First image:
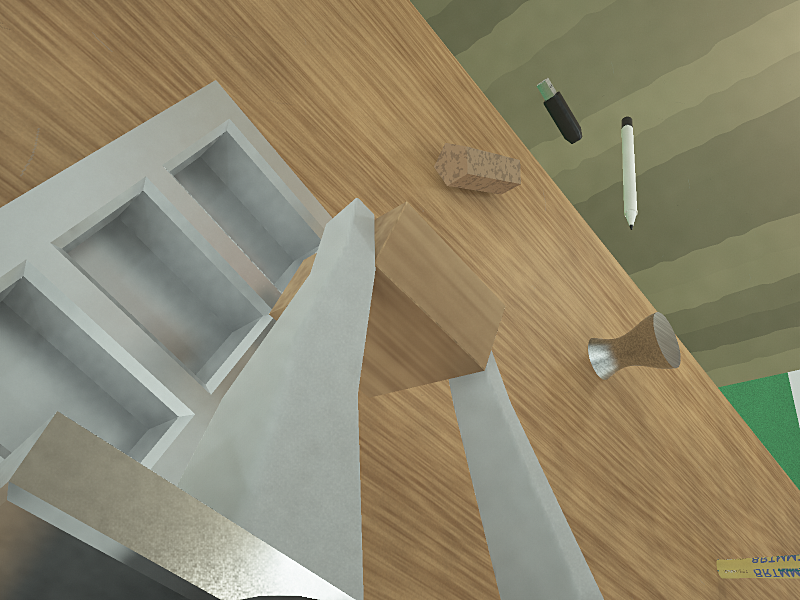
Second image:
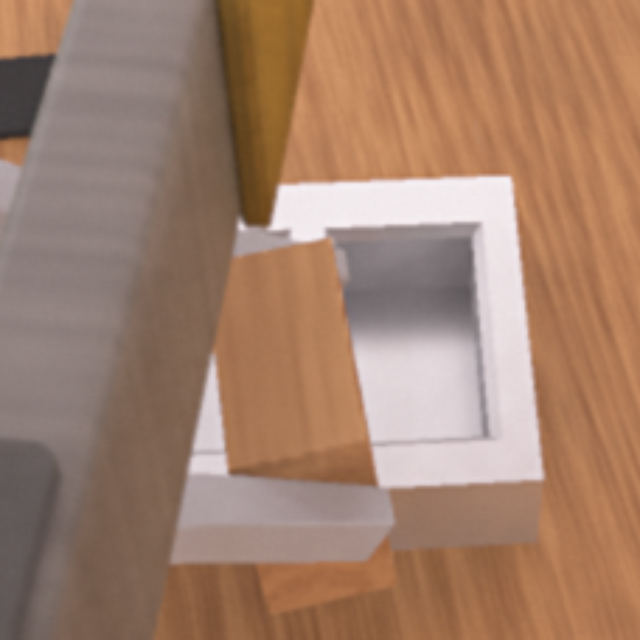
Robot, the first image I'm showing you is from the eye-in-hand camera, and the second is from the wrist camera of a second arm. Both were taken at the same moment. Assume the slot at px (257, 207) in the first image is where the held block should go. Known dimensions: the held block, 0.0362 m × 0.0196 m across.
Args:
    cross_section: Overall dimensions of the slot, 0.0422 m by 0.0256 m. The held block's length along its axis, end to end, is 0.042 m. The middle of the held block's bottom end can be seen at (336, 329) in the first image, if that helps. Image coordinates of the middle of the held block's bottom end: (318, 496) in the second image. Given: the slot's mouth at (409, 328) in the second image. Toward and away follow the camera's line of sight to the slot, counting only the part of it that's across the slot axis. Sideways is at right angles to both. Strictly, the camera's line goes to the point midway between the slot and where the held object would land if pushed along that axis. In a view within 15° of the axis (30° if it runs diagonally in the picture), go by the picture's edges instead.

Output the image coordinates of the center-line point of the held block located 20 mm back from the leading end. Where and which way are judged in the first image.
(383, 311)
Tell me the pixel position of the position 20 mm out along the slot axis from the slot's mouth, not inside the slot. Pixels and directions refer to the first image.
(300, 174)
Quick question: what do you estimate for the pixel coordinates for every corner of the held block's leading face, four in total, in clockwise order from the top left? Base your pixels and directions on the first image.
(303, 260), (393, 342), (368, 397), (268, 314)
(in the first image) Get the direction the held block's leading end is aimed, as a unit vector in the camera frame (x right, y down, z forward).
[-0.66, 0.26, 0.70]
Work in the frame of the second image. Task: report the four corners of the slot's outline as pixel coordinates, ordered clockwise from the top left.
(335, 235), (472, 230), (490, 429), (338, 437)
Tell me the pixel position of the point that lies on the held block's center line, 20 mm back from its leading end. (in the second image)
(301, 428)
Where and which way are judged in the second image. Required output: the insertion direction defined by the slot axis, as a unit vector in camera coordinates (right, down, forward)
[-0.04, 0.74, 0.67]
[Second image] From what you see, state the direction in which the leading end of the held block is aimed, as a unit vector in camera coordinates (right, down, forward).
[0.06, 0.74, 0.67]
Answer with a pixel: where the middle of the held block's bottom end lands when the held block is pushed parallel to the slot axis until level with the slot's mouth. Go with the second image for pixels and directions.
(319, 522)
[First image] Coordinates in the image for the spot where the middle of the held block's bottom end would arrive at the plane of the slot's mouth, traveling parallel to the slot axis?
(317, 338)
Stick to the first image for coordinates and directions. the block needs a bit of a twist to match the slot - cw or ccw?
cw
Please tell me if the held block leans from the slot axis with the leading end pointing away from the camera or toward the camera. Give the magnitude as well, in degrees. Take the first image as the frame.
5.6° away
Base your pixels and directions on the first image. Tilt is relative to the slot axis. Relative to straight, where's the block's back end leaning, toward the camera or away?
It's leaning toward the camera.
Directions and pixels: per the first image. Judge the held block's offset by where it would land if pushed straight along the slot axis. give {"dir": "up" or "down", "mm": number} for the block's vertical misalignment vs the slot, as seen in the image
{"dir": "down", "mm": 39.3}
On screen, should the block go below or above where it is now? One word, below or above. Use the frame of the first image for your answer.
above
